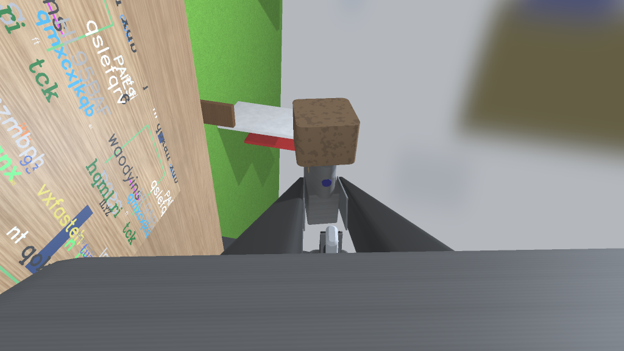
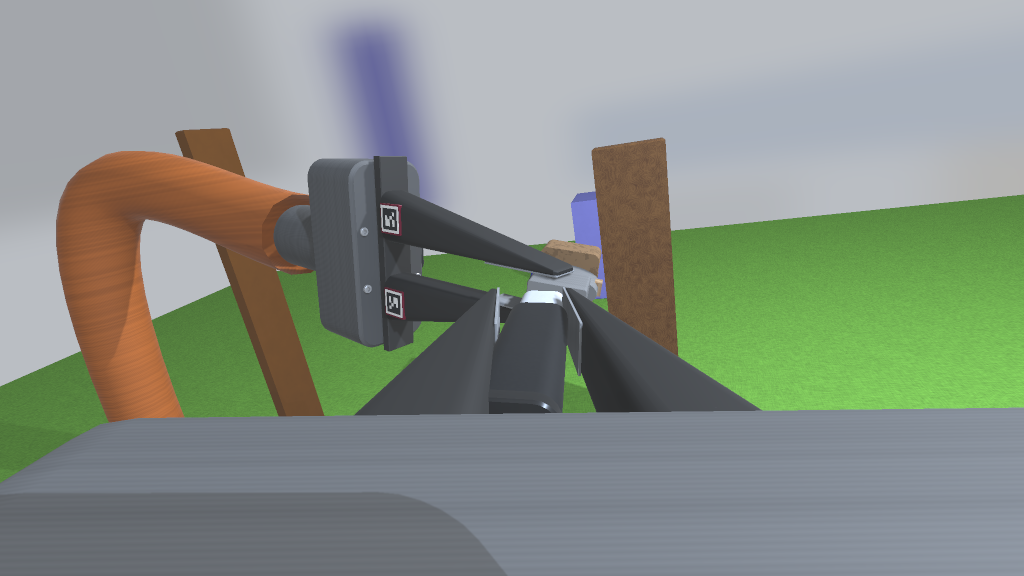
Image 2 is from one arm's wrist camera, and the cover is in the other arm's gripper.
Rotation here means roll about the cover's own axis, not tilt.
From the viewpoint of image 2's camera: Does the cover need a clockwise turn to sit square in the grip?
no
